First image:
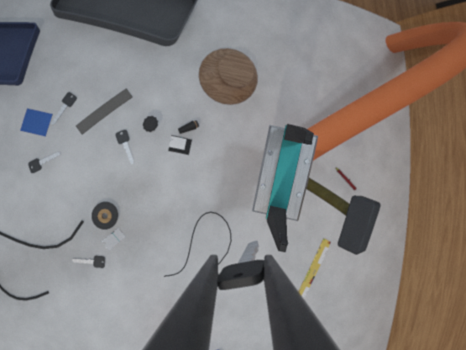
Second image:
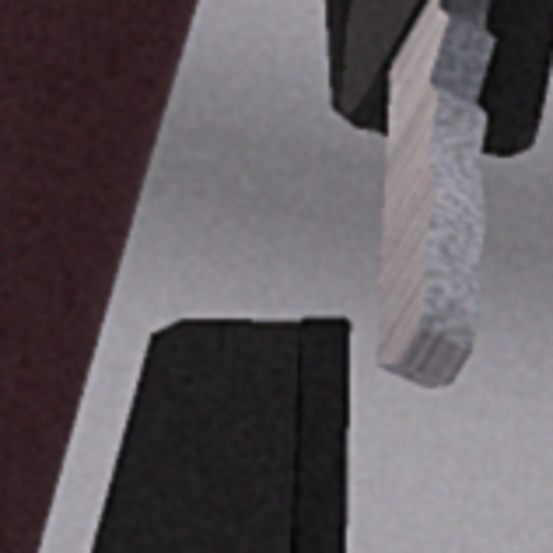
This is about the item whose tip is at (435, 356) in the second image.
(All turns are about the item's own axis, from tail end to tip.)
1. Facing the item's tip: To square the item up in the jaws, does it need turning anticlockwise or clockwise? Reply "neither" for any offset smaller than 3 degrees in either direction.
Anticlockwise
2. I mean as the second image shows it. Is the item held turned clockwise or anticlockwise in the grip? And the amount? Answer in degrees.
Clockwise, 14 degrees
